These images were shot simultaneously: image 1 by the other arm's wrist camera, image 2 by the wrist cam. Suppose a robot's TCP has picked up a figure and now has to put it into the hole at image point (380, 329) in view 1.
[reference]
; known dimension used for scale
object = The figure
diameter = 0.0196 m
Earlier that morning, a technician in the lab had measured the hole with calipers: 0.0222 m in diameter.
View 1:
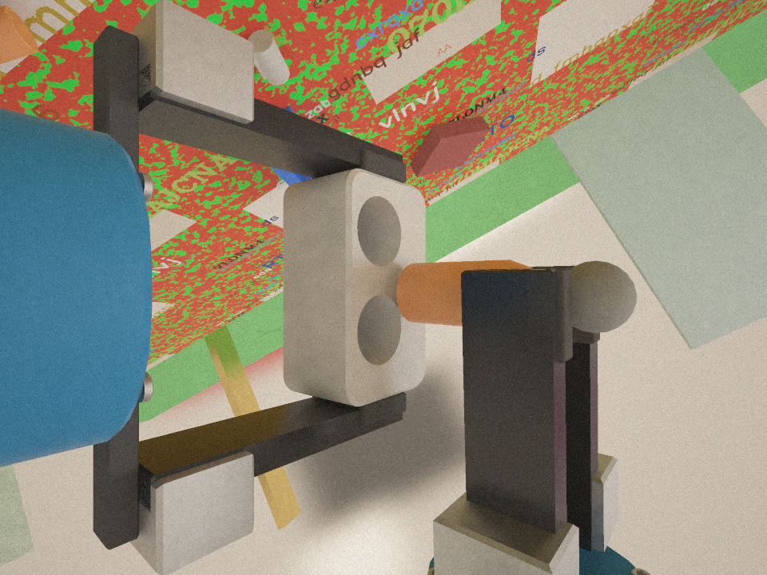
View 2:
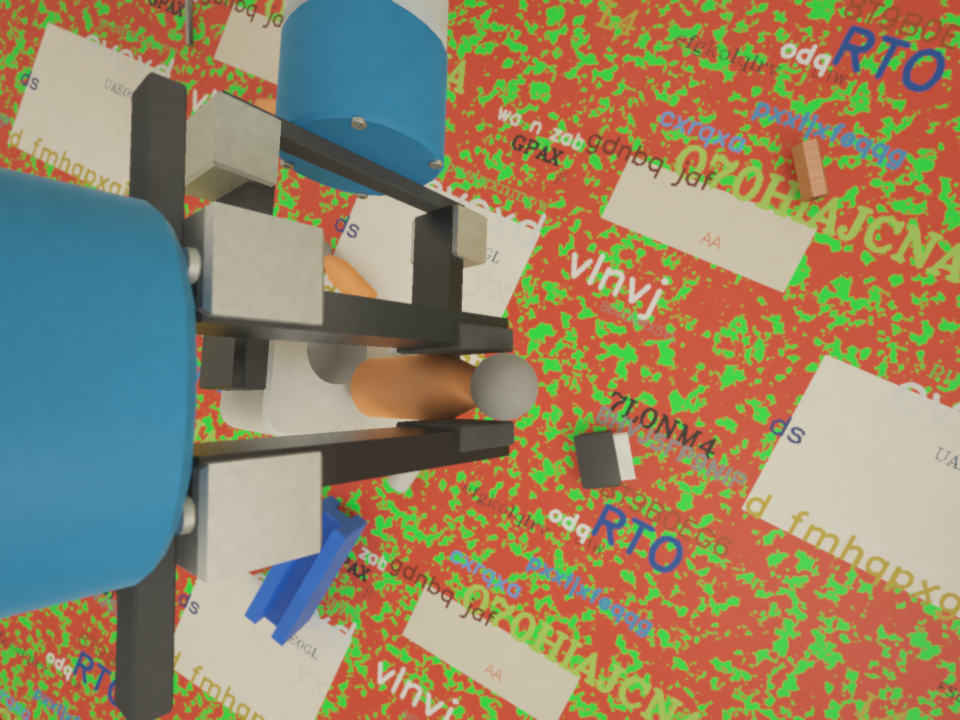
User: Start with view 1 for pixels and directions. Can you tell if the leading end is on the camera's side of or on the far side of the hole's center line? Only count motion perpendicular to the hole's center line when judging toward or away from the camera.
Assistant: far side

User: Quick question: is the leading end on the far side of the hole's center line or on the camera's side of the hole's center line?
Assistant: far side

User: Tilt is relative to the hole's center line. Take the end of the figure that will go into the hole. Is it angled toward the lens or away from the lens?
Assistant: Away from the lens

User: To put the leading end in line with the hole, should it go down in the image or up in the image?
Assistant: down

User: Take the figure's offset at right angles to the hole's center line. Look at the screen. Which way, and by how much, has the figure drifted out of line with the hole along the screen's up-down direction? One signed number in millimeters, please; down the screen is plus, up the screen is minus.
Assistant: -12.4 mm
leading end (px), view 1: x=413, y=292
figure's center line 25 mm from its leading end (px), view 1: x=483, y=294
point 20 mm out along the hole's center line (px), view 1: x=435, y=334
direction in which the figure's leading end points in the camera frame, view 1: [-0.76, -0.01, 0.65]
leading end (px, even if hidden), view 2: x=375, y=387
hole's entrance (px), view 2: x=338, y=349
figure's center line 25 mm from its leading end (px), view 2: x=426, y=387
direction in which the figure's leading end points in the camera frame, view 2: [-0.75, 0.04, 0.66]
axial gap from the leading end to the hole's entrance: 5.1 mm
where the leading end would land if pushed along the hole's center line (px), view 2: x=365, y=386
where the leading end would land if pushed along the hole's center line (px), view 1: x=401, y=292

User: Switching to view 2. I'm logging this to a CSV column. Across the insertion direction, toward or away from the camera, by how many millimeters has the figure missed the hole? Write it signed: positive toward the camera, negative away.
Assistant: -10.9

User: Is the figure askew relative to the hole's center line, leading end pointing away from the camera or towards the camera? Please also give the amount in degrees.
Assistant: 0°

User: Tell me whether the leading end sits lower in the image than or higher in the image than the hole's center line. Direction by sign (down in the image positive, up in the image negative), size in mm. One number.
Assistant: 11.9

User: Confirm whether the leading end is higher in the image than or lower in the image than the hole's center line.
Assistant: lower
